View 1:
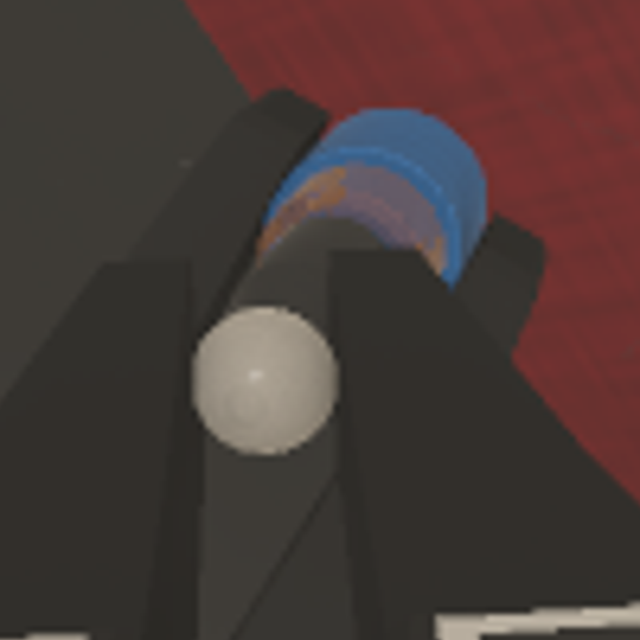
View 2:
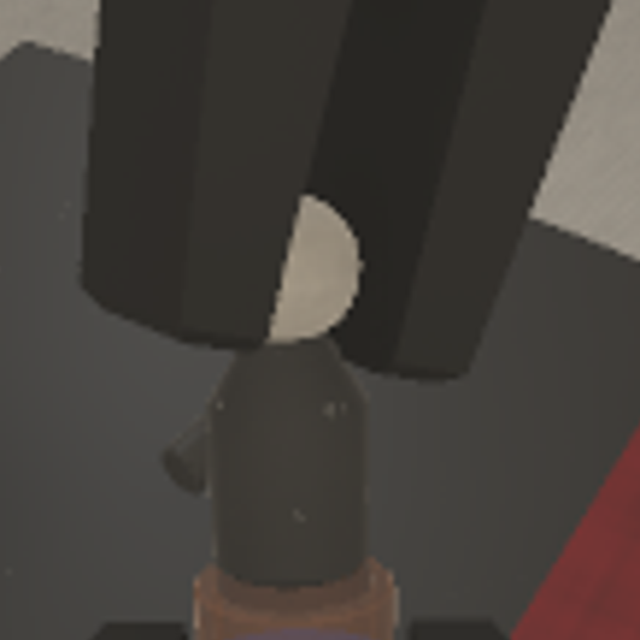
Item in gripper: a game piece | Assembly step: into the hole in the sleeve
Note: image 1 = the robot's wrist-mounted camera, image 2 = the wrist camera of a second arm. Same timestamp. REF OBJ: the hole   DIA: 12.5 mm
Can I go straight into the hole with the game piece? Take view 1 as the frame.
Yes. It's lined up and straight, so slide it straight in.
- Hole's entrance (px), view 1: [340, 275]
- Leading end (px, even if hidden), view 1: [335, 281]
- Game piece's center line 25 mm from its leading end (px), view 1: [255, 393]
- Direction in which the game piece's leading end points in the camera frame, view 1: [0.27, -0.38, 0.89]
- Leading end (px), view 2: [292, 560]
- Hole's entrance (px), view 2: [293, 579]
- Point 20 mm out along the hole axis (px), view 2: [287, 323]
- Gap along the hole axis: 2 mm
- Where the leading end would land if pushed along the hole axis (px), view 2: [292, 580]
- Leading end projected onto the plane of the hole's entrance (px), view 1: [339, 275]
